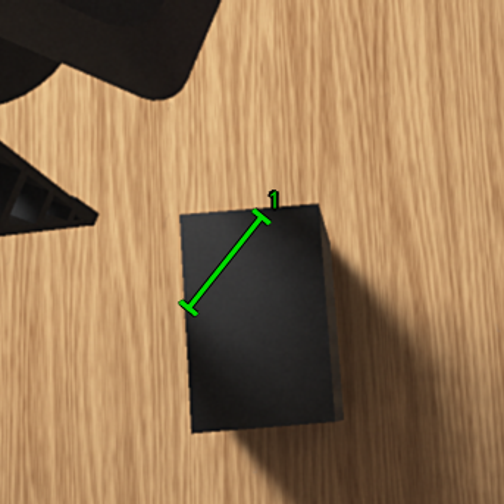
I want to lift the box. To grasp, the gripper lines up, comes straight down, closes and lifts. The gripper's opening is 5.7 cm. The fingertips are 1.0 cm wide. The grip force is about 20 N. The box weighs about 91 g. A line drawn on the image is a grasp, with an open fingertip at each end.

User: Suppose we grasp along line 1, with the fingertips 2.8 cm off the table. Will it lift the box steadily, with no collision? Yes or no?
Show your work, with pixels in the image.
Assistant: Open fingertips: (188, 308) and (261, 216)
Way in: clear.
The fingers overlap it by 3.5 cm from their tips.
They meet a corner or a slope.
That's too steep for friction to hold.
Answer: No
